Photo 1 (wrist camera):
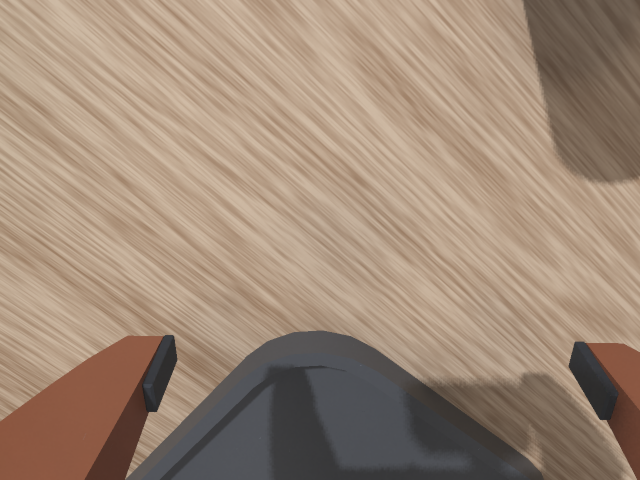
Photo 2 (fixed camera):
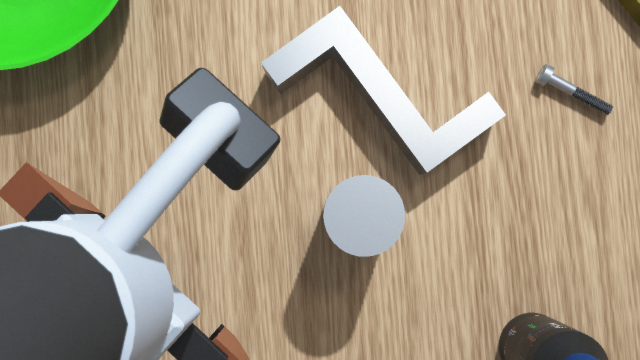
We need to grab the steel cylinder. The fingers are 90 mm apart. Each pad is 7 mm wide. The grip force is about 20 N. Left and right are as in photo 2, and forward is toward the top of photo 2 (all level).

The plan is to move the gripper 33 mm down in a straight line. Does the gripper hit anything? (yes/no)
no
